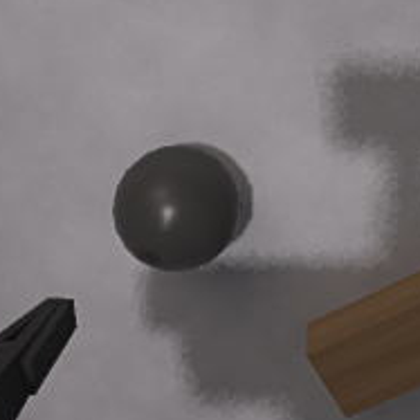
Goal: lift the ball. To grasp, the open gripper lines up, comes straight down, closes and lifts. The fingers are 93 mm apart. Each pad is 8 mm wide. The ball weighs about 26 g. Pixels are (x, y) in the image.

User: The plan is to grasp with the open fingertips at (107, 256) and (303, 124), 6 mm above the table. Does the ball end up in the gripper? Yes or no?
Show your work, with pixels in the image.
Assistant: Way in: clear.
The fingers overlap it by 38 mm from their tips.
Width at the pads: 43 mm
Once gripped, the pads press on it head-on.
Weight: about 26 g
Center of mass: (178, 207), 4 mm horizontally from the middle of where it's gripped
The pads can hold that.
Answer: Yes
